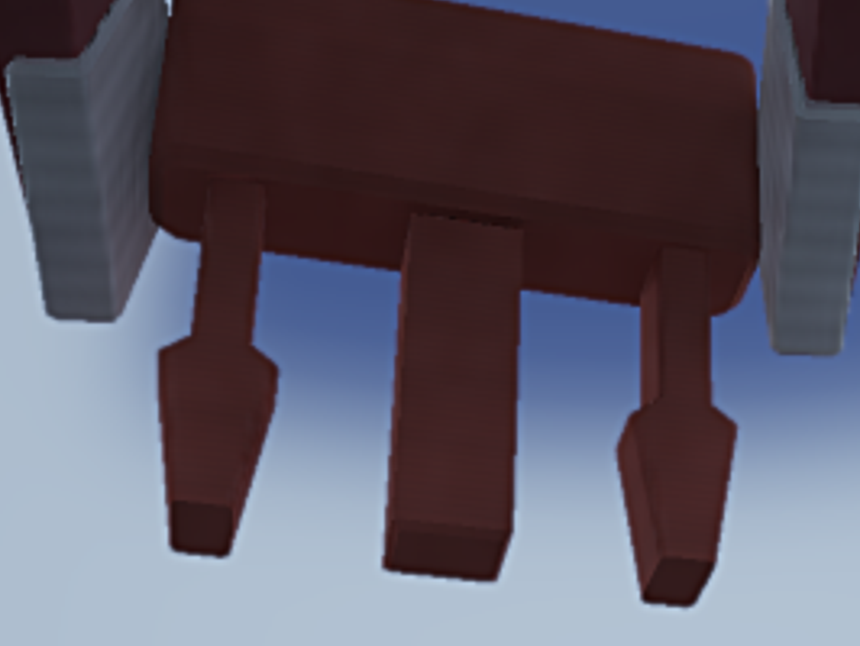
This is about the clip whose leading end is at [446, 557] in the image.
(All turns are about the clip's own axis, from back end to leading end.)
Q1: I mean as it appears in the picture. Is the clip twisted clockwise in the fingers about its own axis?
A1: yes
